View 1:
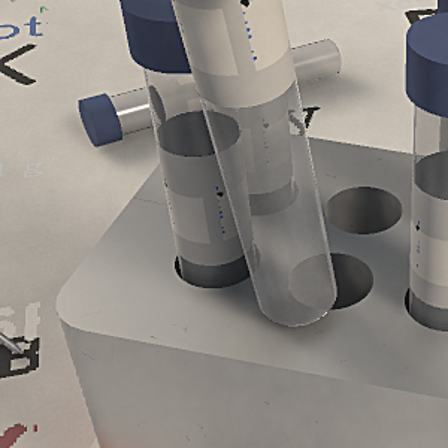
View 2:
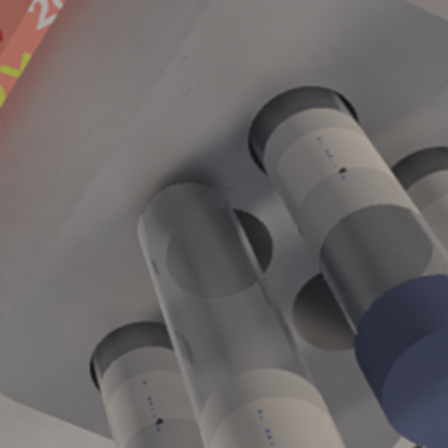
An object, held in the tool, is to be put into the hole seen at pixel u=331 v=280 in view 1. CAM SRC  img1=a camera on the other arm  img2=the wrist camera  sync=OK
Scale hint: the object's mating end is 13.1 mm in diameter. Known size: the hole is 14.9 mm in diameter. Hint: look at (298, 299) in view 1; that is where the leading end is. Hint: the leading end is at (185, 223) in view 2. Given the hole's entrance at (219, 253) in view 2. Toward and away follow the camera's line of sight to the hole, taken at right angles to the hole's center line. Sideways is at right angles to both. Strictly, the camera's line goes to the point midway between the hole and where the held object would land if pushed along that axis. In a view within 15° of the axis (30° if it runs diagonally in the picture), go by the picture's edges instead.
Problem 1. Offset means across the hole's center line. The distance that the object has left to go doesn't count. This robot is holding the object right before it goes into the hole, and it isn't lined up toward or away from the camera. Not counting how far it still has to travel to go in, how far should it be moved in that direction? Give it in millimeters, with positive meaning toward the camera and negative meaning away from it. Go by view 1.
-6 mm
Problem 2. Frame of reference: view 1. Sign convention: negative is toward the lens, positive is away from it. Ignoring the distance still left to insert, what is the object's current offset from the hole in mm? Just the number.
-6
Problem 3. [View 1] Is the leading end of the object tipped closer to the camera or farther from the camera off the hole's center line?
Farther
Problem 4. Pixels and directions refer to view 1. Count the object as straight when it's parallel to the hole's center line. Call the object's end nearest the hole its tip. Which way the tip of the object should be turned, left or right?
It should be turned to the left.
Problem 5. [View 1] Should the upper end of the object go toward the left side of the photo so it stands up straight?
No
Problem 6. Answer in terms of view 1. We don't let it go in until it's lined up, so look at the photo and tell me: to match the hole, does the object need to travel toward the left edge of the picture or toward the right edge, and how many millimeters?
Toward the right edge, 6 mm
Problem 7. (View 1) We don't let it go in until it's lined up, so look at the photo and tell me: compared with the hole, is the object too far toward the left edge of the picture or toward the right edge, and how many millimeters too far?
Toward the left edge, 6 mm
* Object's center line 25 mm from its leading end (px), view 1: (272, 188)
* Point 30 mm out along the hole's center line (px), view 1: (324, 137)
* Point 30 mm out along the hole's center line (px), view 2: (284, 400)
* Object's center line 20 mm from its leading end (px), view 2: (215, 300)
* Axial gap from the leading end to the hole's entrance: 2 mm
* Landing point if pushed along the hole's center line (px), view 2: (182, 215)
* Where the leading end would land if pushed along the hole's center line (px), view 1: (299, 307)
